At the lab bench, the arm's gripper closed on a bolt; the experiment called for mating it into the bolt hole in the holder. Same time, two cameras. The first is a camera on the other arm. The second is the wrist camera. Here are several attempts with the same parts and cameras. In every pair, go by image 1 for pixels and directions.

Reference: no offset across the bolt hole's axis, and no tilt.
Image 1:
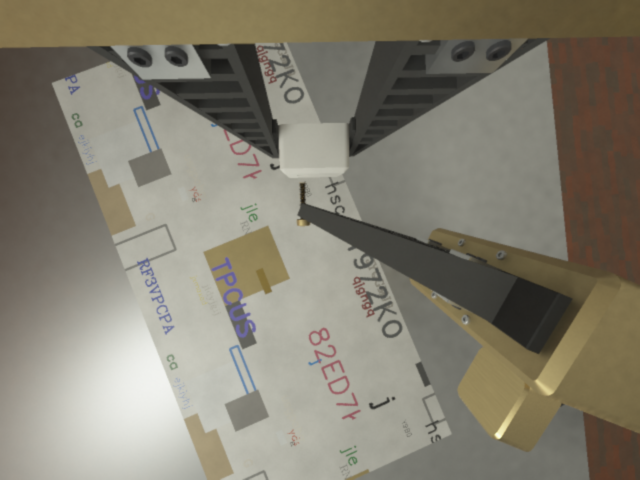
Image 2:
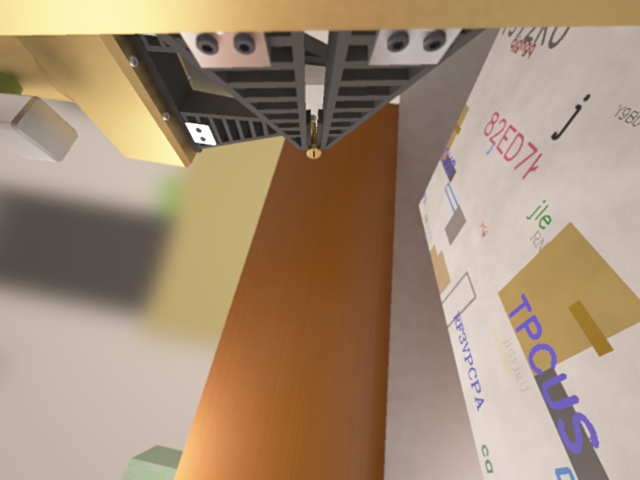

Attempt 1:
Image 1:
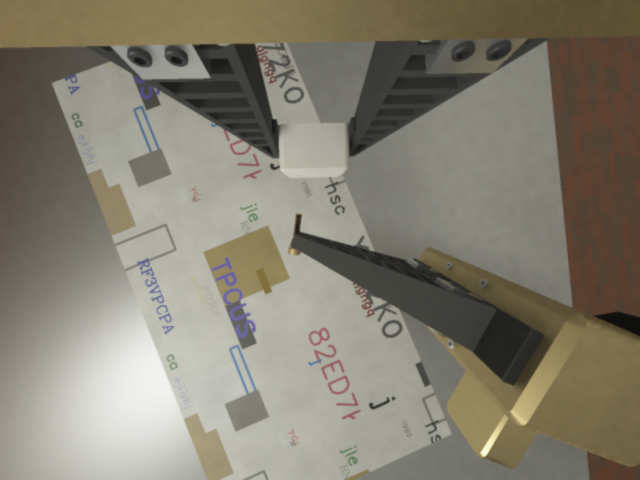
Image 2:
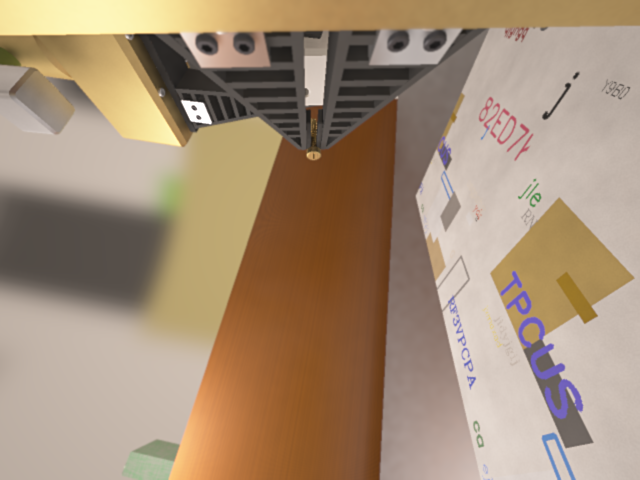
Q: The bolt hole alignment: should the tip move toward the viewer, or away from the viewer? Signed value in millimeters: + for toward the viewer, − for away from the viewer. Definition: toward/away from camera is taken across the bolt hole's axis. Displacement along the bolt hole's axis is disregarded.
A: 4.2
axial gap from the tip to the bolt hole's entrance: 20.8 mm

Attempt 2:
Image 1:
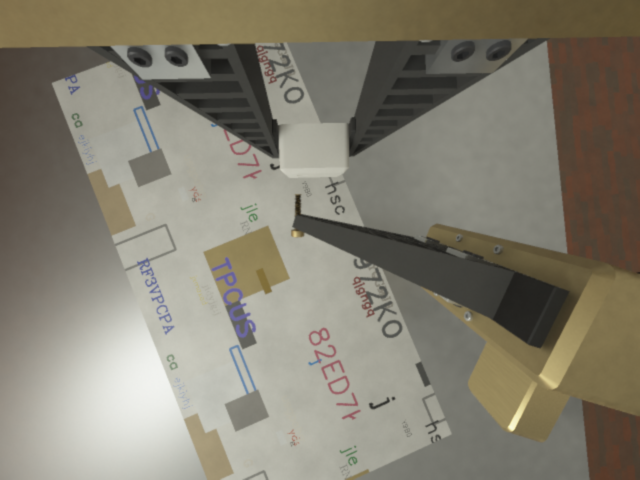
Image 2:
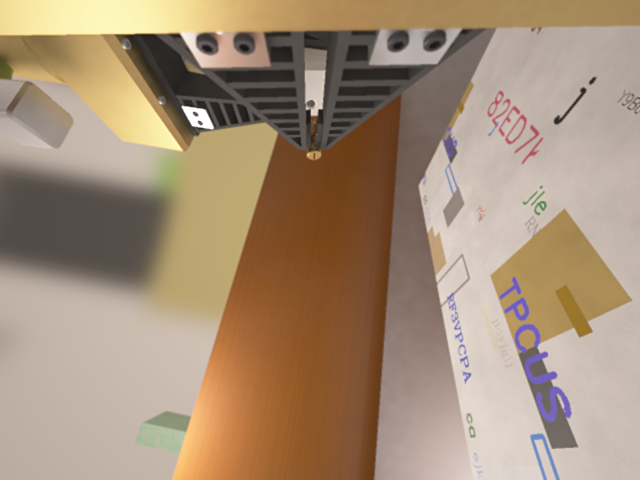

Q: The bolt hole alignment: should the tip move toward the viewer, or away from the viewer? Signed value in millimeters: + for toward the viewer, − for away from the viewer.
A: 0.1
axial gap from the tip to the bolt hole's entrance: 9.7 mm
